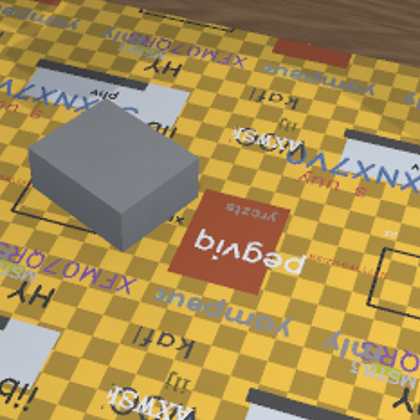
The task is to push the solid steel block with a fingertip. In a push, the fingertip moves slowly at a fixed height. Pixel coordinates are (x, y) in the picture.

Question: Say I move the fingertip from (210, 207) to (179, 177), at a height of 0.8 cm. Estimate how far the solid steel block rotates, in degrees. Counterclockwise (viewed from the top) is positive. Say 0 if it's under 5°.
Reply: 17
